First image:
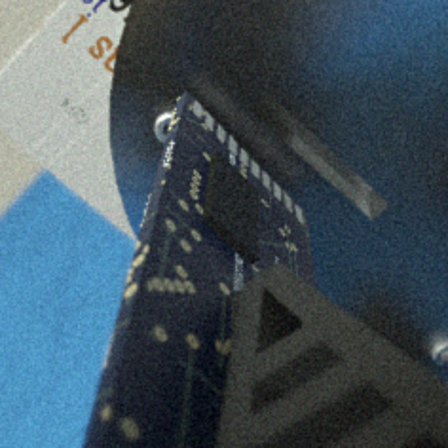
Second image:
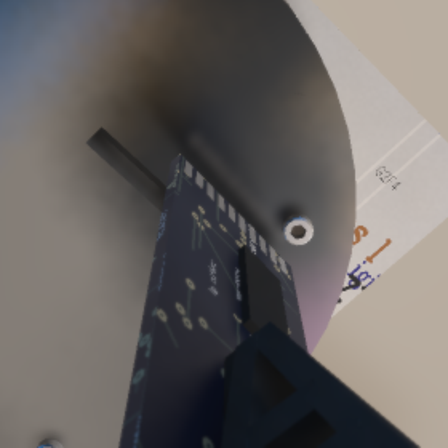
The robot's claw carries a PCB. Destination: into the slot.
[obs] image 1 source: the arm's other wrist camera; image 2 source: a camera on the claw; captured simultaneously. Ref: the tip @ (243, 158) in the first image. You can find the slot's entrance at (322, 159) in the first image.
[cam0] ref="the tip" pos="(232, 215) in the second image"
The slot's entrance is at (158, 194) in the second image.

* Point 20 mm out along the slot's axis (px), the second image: (132, 271)

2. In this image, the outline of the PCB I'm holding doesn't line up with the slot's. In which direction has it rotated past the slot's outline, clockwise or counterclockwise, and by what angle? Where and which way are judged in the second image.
Clockwise, 4°.

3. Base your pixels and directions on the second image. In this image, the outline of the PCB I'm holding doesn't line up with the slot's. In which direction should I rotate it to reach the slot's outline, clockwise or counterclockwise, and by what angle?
Counterclockwise, 4°.
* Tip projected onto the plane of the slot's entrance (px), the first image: (243, 148)
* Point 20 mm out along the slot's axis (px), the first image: (348, 249)
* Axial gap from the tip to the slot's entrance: 2.7 mm
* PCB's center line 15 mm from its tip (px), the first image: (242, 220)
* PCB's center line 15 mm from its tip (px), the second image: (235, 280)

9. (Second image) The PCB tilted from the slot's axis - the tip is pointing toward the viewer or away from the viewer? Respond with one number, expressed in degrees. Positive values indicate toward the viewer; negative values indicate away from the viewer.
2
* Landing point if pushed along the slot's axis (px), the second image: (233, 206)

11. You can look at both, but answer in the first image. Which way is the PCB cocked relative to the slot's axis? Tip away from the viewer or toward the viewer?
Away

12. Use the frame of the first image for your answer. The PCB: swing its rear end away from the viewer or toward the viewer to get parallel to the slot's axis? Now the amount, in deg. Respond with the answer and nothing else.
3° away

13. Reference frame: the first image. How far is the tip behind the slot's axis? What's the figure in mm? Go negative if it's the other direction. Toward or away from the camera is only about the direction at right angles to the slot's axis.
-3.5

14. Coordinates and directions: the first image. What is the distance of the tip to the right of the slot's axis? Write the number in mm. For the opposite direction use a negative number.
-9.5

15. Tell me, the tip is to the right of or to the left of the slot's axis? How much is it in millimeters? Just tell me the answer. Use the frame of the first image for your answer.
9.5 mm left
